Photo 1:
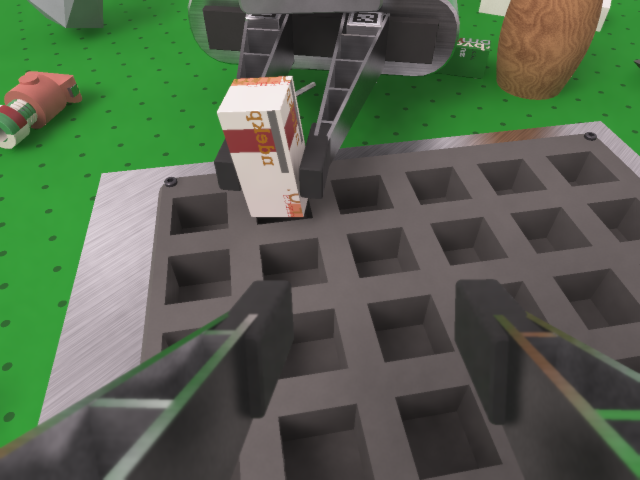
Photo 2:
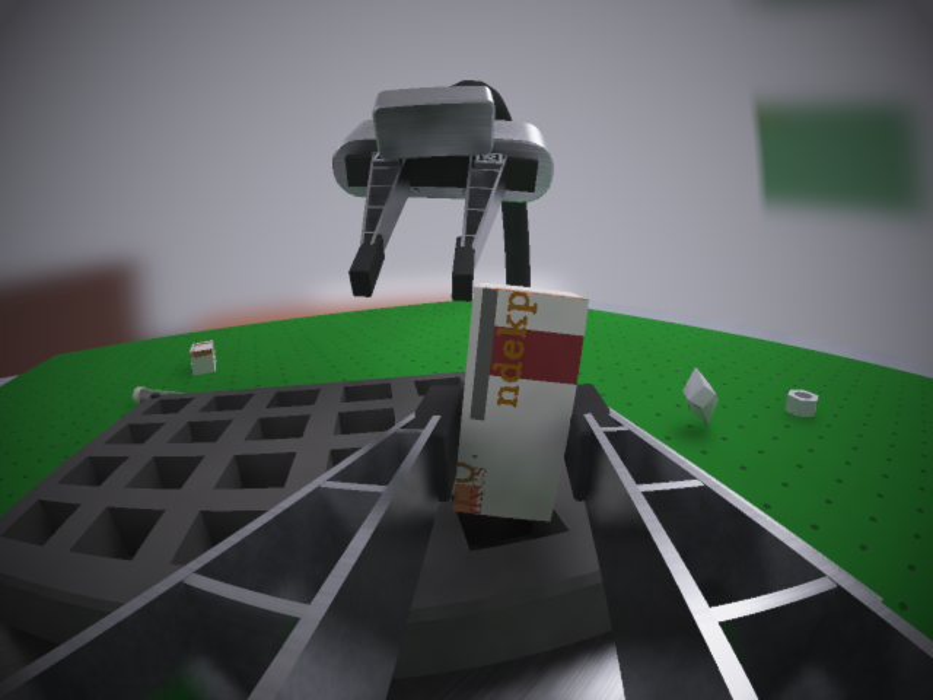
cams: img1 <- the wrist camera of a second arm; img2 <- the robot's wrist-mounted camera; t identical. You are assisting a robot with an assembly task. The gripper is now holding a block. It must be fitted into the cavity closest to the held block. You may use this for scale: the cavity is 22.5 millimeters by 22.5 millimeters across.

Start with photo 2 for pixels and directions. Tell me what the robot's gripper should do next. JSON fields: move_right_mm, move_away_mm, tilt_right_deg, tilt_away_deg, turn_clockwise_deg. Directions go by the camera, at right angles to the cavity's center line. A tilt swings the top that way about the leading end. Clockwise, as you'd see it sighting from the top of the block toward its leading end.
{"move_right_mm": 0.9, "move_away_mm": -2.4, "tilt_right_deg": -7, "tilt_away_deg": -2, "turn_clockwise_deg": -18}
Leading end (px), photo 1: (282, 198)
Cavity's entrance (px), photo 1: (282, 203)
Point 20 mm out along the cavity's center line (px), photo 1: (278, 163)
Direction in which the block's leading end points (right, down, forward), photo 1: [0.13, 0.68, 0.72]
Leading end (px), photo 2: (502, 492)
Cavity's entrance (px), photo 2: (506, 513)
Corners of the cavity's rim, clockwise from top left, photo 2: (450, 495), (534, 482), (569, 531), (470, 551)
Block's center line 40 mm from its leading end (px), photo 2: (525, 323)
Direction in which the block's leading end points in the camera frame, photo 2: [-0.09, 0.97, 0.20]
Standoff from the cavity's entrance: 4 mm
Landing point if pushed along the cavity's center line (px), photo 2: (502, 507)
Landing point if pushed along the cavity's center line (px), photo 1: (283, 207)
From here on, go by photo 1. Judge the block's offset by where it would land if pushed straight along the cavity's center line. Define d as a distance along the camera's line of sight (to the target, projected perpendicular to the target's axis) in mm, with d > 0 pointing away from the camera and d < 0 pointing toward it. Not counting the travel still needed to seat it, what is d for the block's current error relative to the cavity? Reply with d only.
-3
